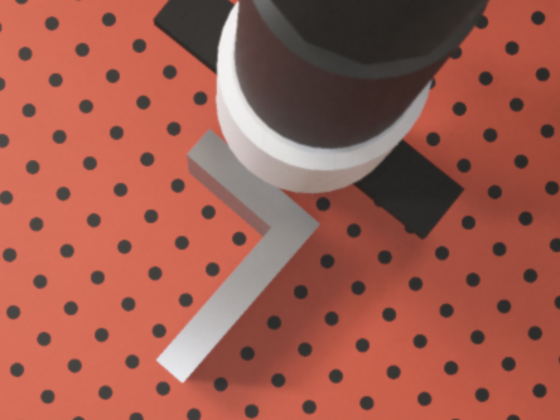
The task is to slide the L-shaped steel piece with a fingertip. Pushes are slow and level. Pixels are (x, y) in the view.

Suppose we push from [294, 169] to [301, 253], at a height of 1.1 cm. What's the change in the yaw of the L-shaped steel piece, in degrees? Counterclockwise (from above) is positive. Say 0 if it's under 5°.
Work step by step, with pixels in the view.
In the view, it goes mostly down.
The center of mass is at [237, 256].
The push's line passes right of the center of mass.
Pushing down, right of the center of mass, turns it clockwise.
Answer: -15
